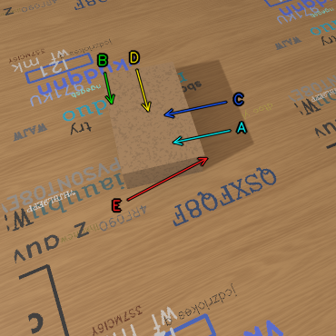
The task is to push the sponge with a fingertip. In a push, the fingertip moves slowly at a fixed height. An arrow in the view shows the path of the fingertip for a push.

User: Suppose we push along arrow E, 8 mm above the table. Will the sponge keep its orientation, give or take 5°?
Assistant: No
